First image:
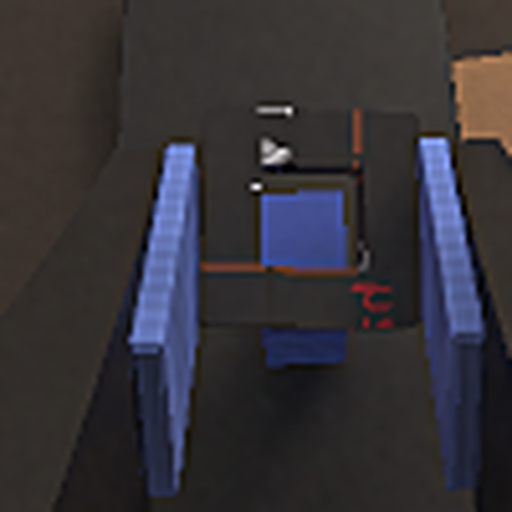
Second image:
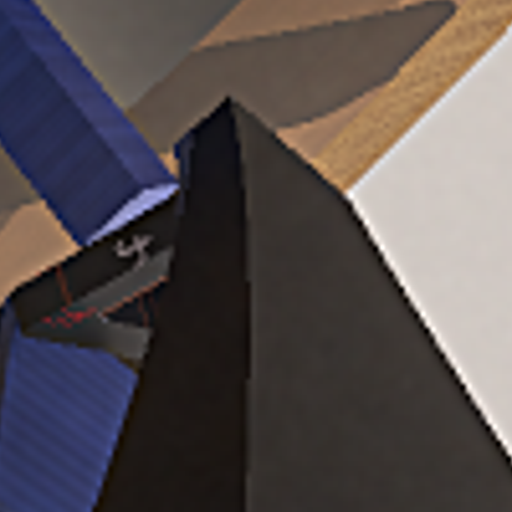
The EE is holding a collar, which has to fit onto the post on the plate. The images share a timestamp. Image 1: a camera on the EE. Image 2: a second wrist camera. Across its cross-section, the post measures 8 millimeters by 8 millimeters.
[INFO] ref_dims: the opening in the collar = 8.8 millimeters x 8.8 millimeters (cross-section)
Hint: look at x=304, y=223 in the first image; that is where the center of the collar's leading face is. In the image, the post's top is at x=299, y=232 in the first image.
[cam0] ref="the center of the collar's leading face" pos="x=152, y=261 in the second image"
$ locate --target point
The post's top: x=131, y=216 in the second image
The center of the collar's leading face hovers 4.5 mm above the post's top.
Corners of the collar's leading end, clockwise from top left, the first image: x=199, y=114, x=409, y=122, x=411, y=330, x=193, y=326
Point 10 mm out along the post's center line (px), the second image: x=201, y=304
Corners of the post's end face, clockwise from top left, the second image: x=79, y=248, x=143, y=189, x=181, y=184, x=119, y=240
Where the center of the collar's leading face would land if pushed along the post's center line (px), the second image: x=120, y=221
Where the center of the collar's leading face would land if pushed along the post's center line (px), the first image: x=306, y=245

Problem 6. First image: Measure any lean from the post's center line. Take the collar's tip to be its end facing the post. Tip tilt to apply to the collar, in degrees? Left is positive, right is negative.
-10°

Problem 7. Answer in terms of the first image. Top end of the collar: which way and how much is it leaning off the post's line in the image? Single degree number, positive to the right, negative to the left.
10°

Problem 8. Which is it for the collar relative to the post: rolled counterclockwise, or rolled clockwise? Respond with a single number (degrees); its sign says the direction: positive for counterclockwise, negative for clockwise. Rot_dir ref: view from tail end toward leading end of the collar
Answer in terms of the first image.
-1

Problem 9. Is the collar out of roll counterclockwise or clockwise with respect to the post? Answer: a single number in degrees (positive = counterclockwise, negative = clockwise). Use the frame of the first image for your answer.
-1

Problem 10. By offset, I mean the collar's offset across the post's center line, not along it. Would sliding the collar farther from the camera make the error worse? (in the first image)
No

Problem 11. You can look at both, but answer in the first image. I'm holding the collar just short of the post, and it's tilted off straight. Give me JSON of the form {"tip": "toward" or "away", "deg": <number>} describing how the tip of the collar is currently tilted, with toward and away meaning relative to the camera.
{"tip": "away", "deg": 18}

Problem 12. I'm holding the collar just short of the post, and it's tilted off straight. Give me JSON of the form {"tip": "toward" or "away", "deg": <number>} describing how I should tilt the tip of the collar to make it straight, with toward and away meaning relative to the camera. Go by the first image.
{"tip": "toward", "deg": 18}

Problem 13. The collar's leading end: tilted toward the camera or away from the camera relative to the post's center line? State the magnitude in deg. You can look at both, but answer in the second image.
Away, 13 deg

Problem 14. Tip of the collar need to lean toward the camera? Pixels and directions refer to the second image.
Yes

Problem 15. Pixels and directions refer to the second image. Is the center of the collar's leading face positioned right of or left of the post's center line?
Left
